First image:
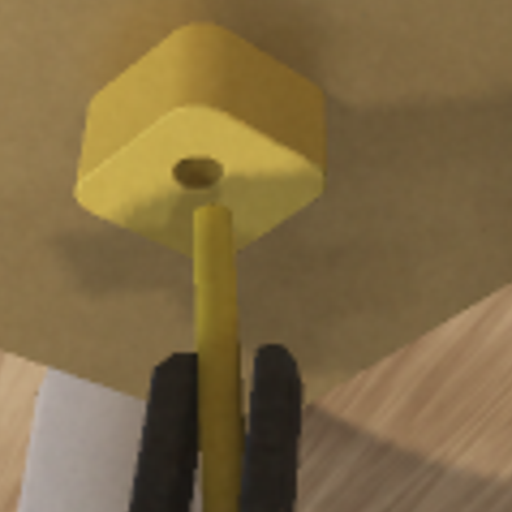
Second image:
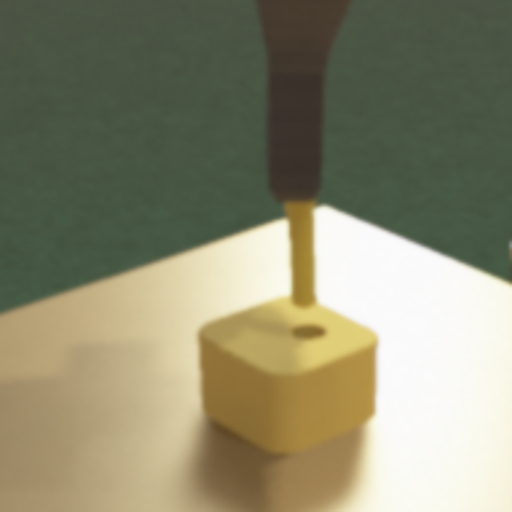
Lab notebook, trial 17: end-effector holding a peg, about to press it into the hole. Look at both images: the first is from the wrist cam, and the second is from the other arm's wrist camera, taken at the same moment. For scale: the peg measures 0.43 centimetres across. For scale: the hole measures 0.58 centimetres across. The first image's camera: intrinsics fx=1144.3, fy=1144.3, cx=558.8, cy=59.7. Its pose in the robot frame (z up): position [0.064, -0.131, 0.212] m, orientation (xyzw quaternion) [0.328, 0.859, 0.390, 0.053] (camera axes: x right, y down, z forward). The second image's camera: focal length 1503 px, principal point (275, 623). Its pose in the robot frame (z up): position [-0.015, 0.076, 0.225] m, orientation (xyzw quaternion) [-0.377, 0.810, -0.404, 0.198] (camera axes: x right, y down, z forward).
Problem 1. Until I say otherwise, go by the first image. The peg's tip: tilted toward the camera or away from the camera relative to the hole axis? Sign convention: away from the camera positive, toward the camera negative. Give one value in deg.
-1
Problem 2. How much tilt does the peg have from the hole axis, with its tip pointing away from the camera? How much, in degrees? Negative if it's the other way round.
-1
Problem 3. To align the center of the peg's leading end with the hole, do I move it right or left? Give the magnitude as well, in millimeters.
1.8 mm left
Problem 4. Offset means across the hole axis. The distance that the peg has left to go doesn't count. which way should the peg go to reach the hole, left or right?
left
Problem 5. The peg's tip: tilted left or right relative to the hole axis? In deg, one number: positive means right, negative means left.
-4
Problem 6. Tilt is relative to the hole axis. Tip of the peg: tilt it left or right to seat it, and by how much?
Right by 4°
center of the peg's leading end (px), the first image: (212, 211)
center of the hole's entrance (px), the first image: (198, 173)
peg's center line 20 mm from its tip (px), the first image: (219, 368)
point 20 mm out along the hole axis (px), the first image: (188, 320)
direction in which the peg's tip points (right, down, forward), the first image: [-0.23, -0.72, 0.66]
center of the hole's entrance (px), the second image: (308, 331)
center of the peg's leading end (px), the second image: (304, 304)
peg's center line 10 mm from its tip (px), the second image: (302, 244)
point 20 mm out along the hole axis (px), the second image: (308, 208)
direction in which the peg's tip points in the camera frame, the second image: [0.05, 0.76, 0.65]
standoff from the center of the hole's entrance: 5.4 mm
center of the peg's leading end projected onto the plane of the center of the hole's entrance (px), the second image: (304, 336)
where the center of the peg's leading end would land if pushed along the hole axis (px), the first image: (214, 175)
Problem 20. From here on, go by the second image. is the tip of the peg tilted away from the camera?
yes
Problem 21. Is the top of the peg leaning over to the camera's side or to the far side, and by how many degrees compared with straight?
To the camera's side, 4 degrees.
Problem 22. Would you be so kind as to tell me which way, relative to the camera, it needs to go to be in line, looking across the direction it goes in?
Away from the camera
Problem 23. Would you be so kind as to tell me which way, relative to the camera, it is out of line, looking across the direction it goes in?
Toward the camera
